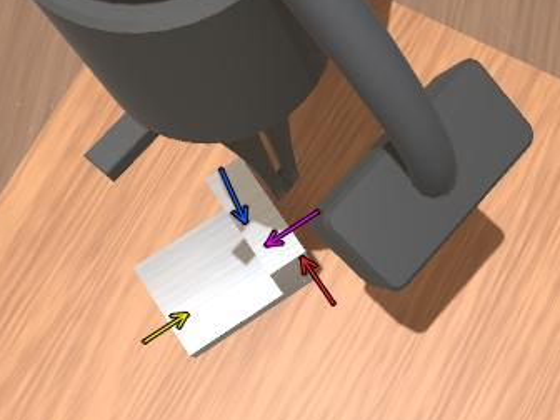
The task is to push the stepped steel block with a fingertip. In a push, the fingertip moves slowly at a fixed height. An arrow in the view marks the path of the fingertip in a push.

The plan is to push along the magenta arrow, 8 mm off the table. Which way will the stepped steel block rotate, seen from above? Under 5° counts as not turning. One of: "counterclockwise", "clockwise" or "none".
none

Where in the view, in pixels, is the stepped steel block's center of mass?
(243, 252)

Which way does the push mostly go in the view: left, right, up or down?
left
